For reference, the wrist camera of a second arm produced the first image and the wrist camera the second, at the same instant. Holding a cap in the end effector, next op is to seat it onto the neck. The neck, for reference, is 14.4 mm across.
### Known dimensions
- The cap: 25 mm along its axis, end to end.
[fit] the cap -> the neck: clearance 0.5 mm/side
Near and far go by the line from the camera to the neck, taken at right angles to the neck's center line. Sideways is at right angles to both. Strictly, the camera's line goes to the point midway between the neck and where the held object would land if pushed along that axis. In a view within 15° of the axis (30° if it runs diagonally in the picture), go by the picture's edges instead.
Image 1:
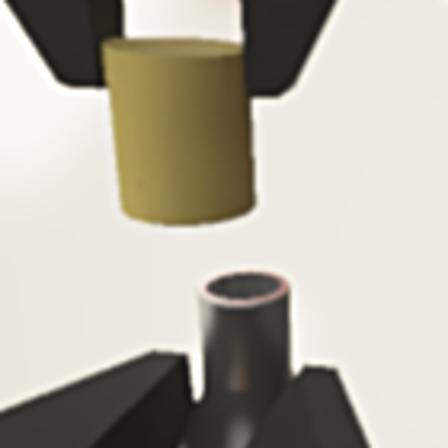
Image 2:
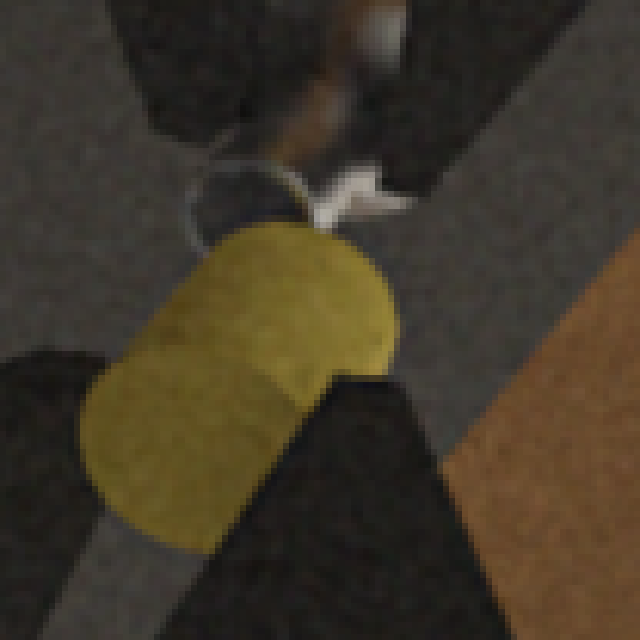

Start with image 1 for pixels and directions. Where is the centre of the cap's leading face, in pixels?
(190, 206)

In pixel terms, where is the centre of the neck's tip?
(244, 285)

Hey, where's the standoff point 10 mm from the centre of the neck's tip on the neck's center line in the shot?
(241, 226)

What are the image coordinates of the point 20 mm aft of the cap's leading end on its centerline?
(181, 78)

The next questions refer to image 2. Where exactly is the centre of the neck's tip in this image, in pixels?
(248, 221)

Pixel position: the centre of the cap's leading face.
(294, 315)

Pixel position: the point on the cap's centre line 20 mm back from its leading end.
(220, 422)

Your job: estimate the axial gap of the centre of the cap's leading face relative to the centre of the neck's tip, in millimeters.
11.5 mm

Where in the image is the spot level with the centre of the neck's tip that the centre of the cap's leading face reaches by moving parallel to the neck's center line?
(330, 264)

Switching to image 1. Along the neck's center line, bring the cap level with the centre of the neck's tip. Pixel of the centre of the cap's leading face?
(195, 274)

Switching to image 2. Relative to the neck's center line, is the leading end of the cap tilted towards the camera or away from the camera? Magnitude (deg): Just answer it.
0 degrees
